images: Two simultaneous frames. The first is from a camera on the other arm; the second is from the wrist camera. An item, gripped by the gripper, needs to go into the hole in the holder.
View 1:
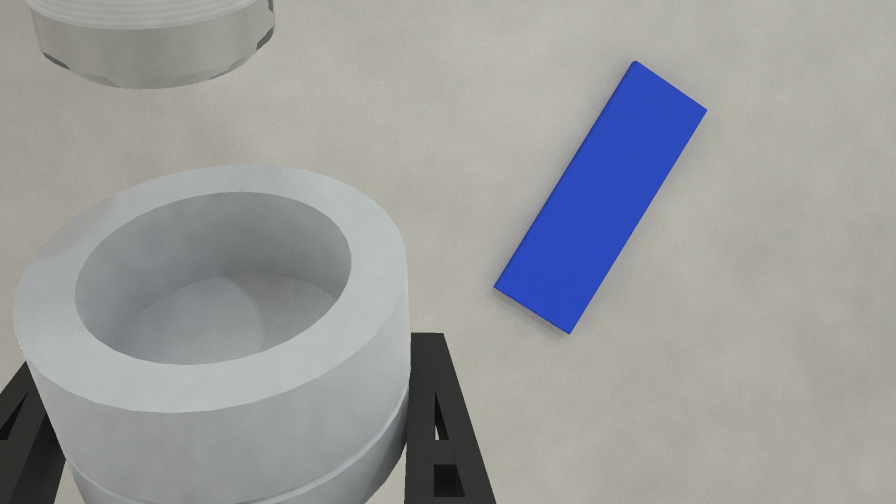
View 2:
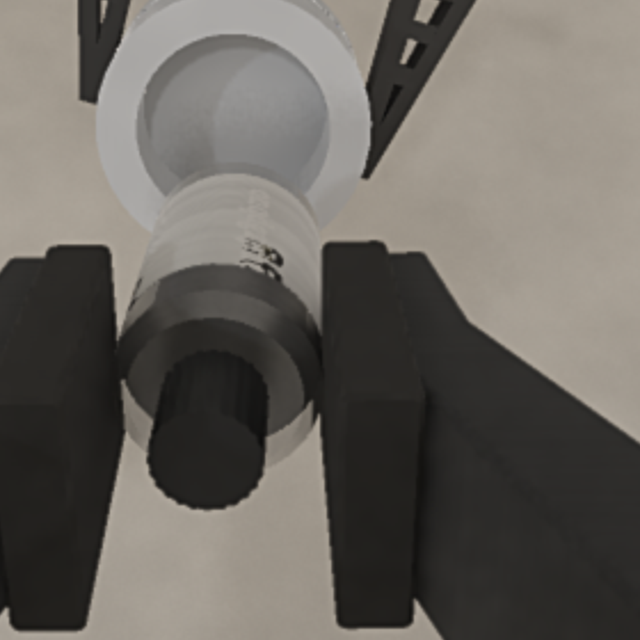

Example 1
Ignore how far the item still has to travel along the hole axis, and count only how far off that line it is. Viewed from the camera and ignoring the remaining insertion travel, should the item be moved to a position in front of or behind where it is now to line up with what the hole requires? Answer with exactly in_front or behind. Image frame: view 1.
in_front

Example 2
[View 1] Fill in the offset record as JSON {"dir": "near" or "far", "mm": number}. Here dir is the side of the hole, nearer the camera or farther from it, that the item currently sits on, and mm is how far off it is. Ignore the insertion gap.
{"dir": "far", "mm": 8.0}

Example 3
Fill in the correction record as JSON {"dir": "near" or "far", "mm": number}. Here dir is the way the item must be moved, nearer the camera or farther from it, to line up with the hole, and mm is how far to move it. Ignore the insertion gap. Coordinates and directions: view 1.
{"dir": "near", "mm": 8.0}

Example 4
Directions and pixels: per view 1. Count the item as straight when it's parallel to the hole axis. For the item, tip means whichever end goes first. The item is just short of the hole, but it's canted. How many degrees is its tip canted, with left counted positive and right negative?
+2°

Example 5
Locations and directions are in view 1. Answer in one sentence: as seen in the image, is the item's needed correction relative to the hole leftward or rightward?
Its needed correction is rightward.
